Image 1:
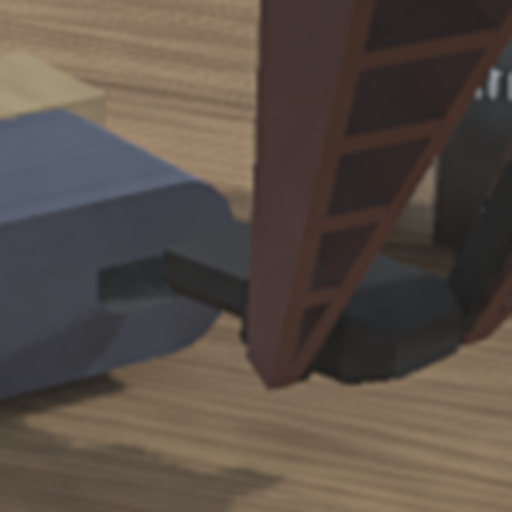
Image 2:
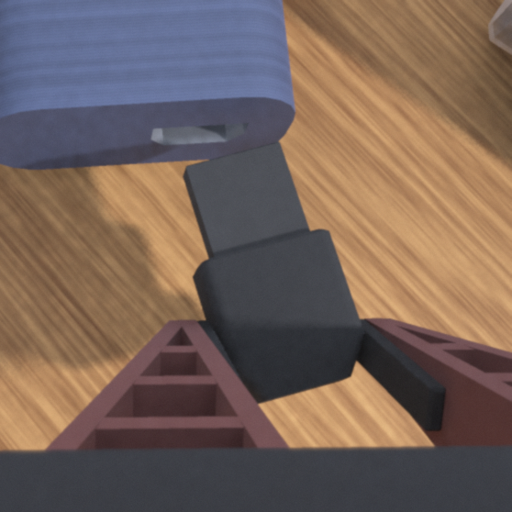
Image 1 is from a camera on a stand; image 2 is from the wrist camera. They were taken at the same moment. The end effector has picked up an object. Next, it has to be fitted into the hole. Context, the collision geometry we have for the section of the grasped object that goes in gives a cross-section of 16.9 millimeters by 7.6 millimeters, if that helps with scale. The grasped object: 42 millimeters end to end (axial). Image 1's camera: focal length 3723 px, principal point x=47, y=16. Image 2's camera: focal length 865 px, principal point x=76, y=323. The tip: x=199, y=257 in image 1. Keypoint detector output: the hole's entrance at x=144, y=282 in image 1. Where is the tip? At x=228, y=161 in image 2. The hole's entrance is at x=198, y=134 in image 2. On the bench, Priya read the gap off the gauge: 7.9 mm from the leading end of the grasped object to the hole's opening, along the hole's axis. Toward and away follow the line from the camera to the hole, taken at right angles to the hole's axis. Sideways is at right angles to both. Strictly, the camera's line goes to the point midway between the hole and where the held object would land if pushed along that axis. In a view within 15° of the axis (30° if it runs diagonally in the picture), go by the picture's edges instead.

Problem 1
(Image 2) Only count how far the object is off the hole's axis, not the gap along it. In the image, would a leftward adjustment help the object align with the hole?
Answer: Yes
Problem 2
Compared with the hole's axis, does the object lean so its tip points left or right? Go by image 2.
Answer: left
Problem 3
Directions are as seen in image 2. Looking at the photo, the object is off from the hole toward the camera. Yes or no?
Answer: Yes
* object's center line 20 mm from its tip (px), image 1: x=306, y=297
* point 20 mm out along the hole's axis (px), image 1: x=227, y=330
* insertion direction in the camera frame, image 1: [-0.57, -0.29, 0.77]
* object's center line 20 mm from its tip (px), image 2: x=263, y=267
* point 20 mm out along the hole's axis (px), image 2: x=208, y=239
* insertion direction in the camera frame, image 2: [-0.06, -0.98, 0.19]
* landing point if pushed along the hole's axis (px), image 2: x=224, y=119
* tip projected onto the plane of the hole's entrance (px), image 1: x=167, y=239
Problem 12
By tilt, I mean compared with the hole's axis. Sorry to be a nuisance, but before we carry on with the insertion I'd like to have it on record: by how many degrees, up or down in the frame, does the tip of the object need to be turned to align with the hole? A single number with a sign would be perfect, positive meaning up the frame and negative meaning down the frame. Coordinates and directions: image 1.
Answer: +6.8°
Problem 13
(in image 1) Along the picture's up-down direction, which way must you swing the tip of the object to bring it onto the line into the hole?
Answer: Upward
